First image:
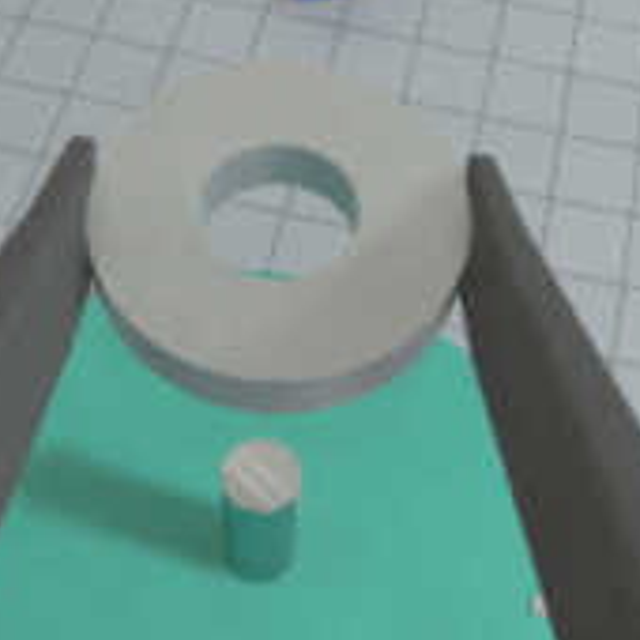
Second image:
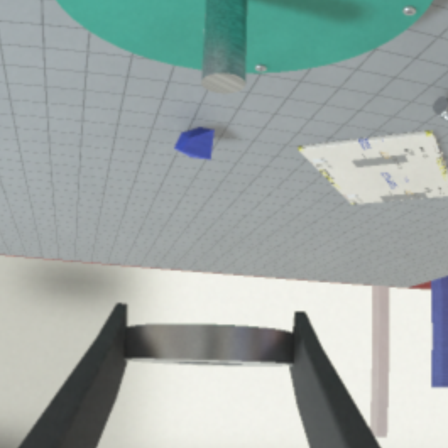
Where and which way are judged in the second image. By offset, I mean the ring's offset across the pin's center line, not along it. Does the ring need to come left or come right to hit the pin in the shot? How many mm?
Right, 1.1 mm
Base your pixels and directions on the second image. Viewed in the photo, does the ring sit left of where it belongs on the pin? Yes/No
Yes
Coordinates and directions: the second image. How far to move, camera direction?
1.8 mm away from the camera.
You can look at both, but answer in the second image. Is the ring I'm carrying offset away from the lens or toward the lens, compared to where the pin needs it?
It's offset toward the lens.
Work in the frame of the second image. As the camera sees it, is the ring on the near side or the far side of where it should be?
the near side
